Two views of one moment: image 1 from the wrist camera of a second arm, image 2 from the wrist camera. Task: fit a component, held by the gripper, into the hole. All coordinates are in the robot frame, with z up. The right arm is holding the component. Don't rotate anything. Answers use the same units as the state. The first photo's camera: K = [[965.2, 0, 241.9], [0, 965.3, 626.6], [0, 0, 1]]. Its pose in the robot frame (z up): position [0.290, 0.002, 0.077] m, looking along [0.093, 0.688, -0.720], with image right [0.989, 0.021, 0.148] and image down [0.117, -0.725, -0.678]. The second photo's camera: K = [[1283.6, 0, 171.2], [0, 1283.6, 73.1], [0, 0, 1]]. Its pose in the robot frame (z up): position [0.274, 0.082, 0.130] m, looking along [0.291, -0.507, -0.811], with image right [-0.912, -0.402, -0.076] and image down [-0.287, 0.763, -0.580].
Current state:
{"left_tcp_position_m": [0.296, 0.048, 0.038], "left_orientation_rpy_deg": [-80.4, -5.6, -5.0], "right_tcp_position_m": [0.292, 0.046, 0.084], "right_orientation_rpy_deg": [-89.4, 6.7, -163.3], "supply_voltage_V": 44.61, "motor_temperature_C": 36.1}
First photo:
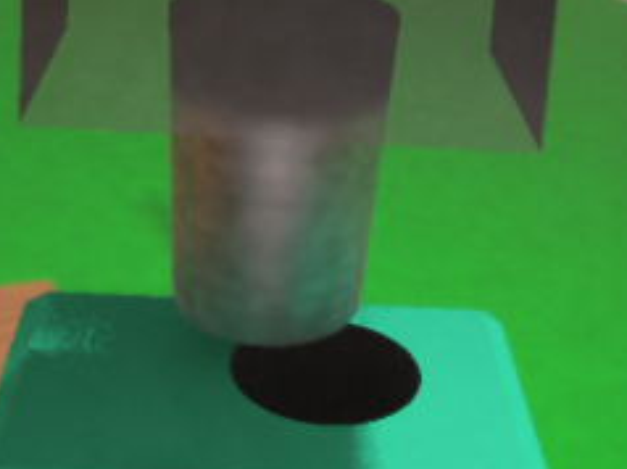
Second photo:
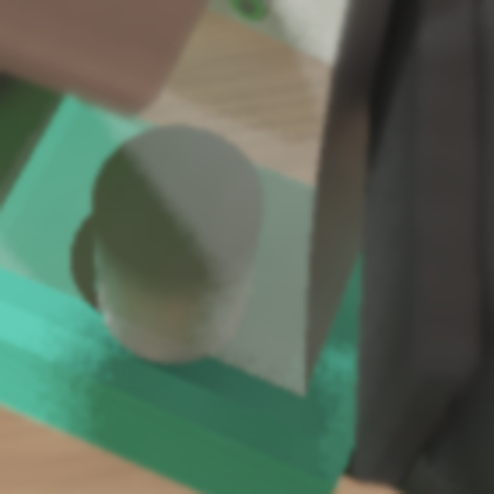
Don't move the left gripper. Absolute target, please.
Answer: [0.296, 0.048, 0.038]
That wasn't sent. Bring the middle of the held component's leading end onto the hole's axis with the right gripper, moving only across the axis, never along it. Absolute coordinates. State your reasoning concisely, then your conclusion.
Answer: Now at [0.292, 0.046, 0.084]
Move by [0.003, -0.003, 0.000]
x: 0.292 + 0.003 = 0.295
y: 0.046 - 0.003 = 0.043
z: 0.084 + 0.000 = 0.084
Answer: [0.295, 0.043, 0.084]
